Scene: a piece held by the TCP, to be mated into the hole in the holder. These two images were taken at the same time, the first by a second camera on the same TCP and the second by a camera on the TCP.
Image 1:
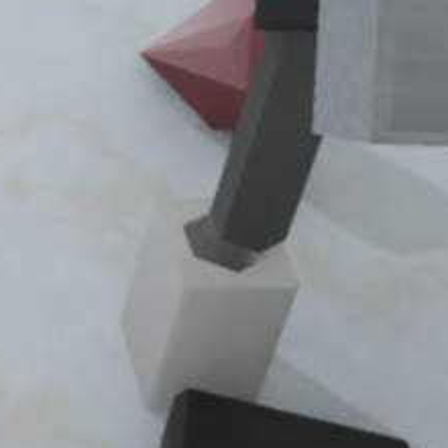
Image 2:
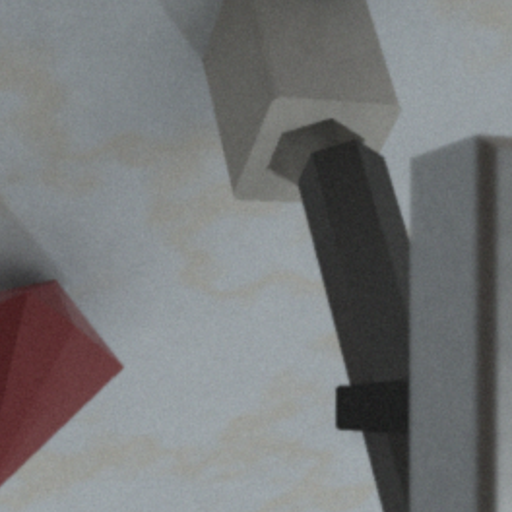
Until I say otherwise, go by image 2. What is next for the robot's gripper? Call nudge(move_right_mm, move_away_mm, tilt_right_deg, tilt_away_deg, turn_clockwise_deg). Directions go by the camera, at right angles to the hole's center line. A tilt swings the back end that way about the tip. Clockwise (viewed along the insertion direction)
nudge(-2.7, 4.7, 0, 0, 0)
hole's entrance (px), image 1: (225, 240)
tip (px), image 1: (247, 226)
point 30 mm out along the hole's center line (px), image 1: (276, 84)
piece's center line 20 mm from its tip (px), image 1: (283, 119)
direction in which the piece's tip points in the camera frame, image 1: [-0.23, 0.84, 0.50]
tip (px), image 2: (340, 169)
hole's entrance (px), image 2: (315, 153)
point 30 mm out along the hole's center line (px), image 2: (362, 327)
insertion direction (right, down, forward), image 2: [-0.18, -0.84, 0.52]
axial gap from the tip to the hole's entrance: 8 mm
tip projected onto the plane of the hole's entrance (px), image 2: (328, 127)
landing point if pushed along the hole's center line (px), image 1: (234, 264)
